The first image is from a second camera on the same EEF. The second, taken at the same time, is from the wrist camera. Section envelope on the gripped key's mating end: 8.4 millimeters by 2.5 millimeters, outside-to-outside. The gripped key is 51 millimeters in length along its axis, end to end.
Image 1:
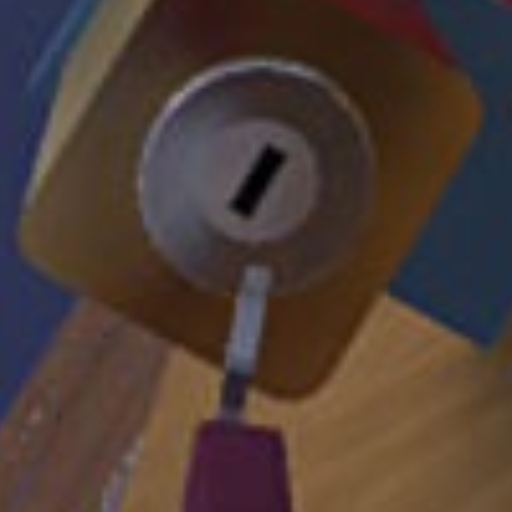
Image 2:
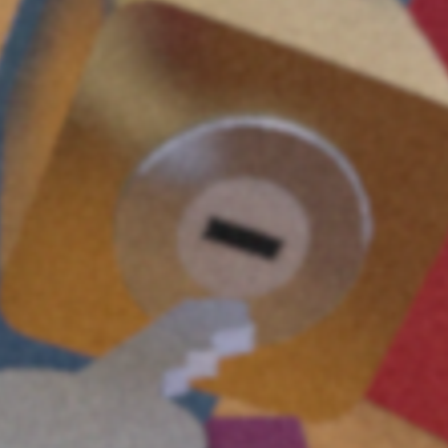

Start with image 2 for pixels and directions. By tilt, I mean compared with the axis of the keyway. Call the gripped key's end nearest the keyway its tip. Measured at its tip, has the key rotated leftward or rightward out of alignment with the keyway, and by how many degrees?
Rightward, 27.4°
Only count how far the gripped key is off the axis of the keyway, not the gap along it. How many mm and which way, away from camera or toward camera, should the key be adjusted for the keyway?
1.1 mm away from the camera.
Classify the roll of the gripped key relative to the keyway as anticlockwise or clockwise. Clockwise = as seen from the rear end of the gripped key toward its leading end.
Anticlockwise
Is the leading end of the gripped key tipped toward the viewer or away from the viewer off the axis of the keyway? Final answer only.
Away
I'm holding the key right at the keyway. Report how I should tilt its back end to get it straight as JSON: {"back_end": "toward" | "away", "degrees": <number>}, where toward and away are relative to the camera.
{"back_end": "away", "degrees": 16.2}
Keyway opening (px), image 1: (258, 181)
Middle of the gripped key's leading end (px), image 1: (257, 274)
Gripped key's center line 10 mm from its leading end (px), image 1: (238, 366)
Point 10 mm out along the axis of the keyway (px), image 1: (262, 219)
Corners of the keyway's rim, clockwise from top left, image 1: (266, 142), (288, 154), (249, 220), (227, 208)
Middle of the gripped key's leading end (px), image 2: (236, 312)
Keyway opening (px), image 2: (243, 238)
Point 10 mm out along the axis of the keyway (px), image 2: (253, 281)
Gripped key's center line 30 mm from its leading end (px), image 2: (89, 419)
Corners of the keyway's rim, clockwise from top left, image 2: (210, 214), (286, 239), (275, 263), (199, 238)
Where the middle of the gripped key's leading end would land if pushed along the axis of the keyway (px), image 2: (218, 235)
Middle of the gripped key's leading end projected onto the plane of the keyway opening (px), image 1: (250, 202)
